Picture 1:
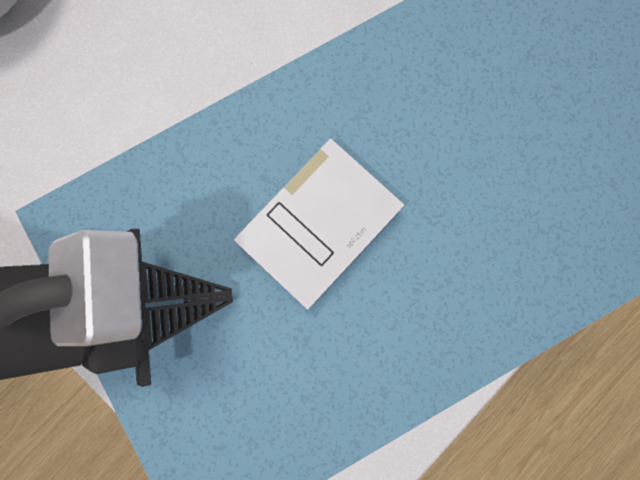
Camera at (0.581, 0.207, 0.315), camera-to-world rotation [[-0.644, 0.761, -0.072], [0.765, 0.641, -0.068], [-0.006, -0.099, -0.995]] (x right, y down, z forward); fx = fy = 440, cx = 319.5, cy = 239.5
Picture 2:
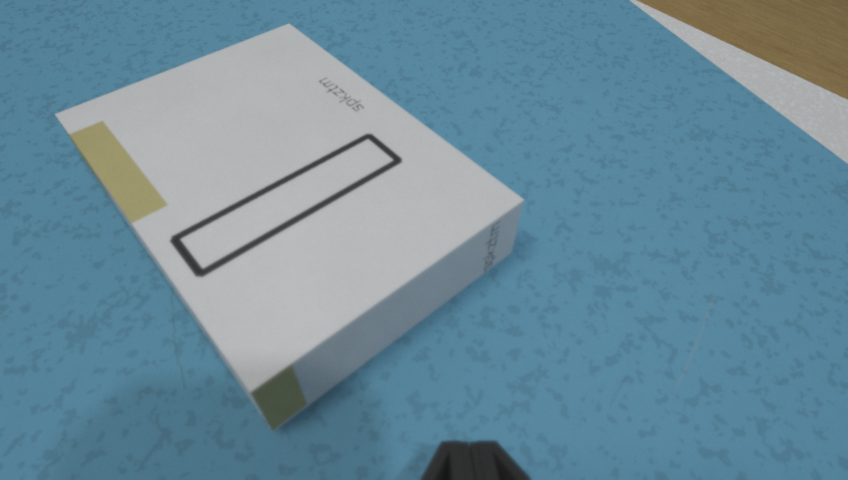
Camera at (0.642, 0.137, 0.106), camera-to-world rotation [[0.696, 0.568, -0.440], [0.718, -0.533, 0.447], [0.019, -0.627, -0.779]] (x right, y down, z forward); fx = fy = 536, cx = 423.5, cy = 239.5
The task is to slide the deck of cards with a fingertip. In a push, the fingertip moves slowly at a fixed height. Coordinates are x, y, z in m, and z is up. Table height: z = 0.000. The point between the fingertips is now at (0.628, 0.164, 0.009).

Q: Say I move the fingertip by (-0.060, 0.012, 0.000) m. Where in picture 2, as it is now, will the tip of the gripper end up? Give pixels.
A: (314, 229)

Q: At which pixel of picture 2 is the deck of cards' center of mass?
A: (282, 183)

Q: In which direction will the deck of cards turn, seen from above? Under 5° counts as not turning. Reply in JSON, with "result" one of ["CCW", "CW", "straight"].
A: {"result": "straight"}
